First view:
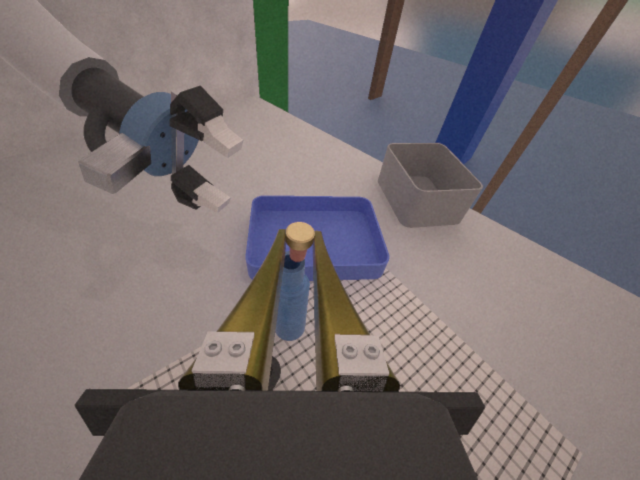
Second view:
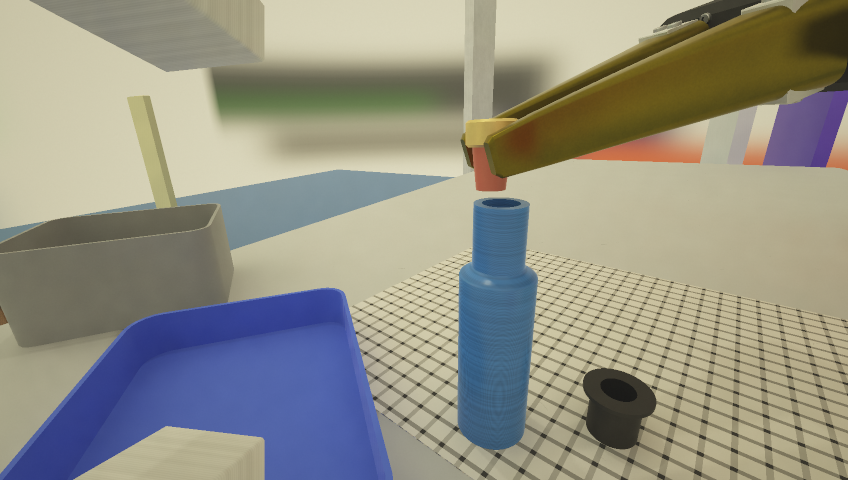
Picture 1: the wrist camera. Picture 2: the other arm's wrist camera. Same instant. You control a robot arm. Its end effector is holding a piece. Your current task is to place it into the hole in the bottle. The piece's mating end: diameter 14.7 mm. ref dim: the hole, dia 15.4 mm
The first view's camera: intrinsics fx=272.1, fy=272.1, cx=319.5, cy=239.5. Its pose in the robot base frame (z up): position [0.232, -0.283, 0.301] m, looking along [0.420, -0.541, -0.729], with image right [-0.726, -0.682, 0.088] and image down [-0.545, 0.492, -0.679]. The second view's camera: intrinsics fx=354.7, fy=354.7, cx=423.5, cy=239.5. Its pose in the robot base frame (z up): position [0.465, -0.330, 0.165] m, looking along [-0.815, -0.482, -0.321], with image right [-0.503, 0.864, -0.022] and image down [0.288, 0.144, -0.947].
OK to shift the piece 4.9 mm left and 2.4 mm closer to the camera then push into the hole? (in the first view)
No. Swing the piece's back end 3 degrees left, pivoting on its lower end. Then make that move, and slide it straight in.
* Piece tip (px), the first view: (297, 255)
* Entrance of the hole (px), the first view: (291, 261)
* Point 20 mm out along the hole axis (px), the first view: (291, 244)
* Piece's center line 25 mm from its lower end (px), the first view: (300, 233)
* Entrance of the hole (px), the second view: (501, 203)
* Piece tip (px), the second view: (490, 189)
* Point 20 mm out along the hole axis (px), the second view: (503, 152)
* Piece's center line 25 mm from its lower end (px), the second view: (491, 125)
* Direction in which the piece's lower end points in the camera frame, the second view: [0.03, 0.96, 0.28]
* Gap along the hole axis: 4.8 mm
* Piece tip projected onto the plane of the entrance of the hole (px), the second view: (490, 200)
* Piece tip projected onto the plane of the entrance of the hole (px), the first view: (297, 259)

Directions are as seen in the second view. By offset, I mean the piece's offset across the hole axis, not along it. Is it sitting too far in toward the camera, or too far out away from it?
Too far out away from it

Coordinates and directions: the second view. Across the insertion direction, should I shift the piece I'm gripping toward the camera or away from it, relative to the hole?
I should shift it toward the camera.
